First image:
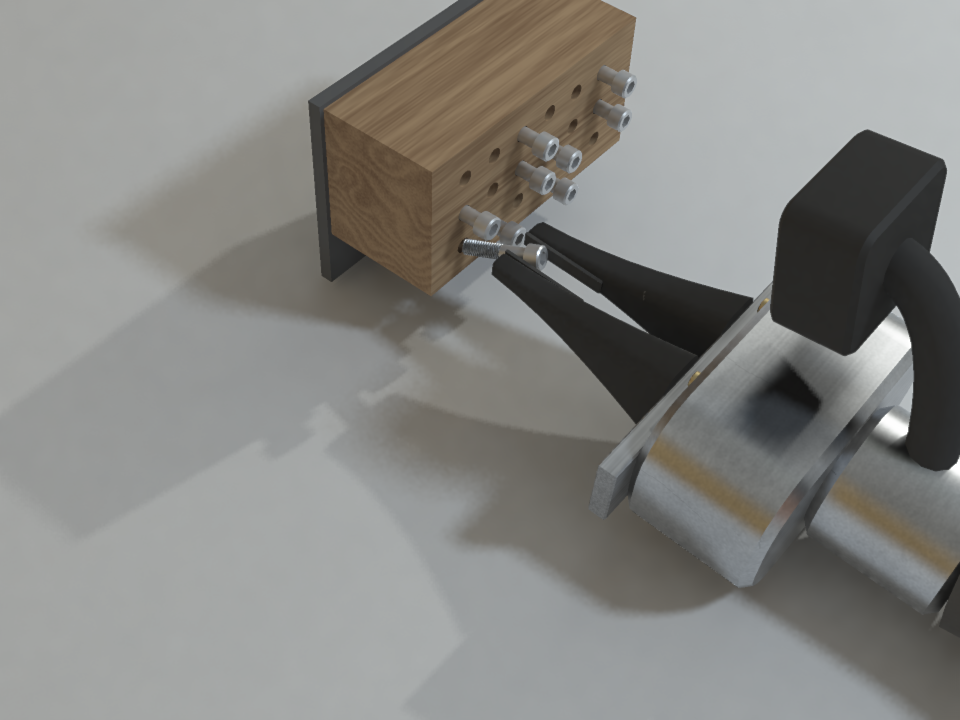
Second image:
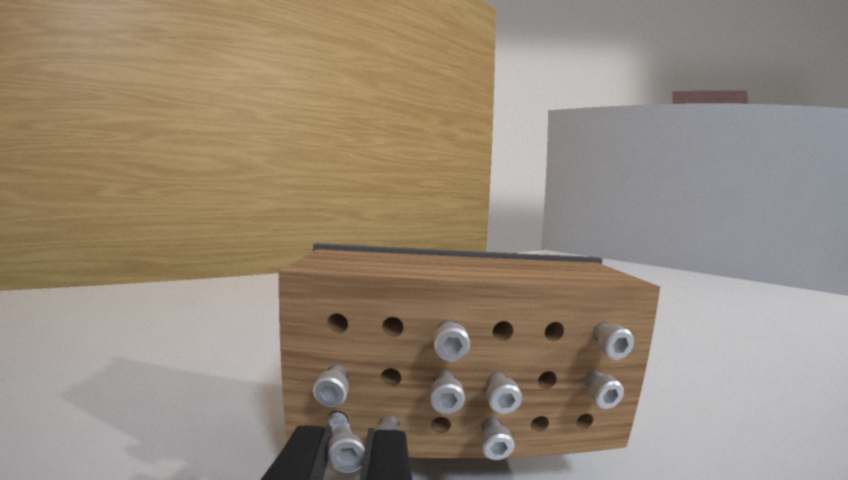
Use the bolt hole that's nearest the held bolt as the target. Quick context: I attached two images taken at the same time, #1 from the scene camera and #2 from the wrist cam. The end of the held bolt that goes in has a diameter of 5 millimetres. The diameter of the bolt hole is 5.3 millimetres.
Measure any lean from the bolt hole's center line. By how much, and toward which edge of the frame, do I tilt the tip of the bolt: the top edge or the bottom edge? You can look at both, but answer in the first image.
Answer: 19.7° toward the top edge
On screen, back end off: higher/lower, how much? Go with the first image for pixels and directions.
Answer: Higher, 19.7°
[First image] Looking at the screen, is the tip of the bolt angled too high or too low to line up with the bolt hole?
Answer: Too low
